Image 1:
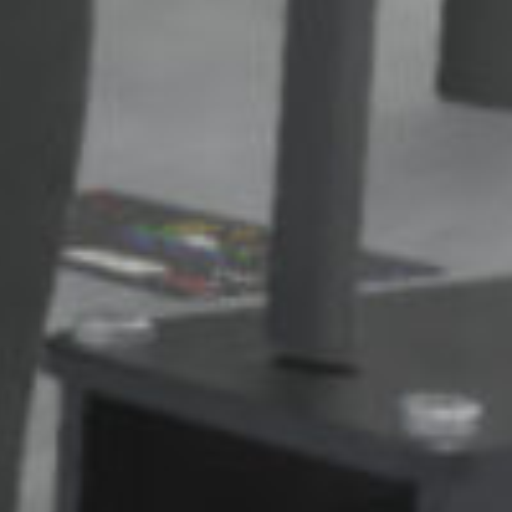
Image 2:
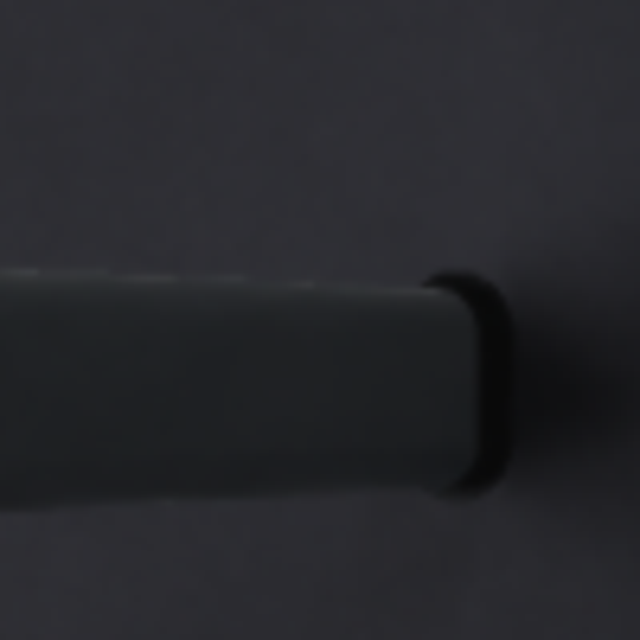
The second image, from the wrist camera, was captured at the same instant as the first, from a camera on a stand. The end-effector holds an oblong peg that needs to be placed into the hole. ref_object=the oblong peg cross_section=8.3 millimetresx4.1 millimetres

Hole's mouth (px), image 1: (308, 364)
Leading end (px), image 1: (308, 344)
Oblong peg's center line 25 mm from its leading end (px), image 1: (329, 27)
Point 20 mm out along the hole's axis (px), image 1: (325, 112)
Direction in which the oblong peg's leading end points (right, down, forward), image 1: [-0.08, 0.99, 0.11]
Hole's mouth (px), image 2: (456, 386)
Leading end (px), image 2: (437, 389)
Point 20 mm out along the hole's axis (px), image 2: (179, 387)
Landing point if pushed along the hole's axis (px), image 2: (457, 389)
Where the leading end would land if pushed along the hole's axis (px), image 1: (306, 364)

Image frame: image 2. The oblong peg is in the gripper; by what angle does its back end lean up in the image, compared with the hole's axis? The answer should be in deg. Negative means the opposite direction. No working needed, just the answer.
0
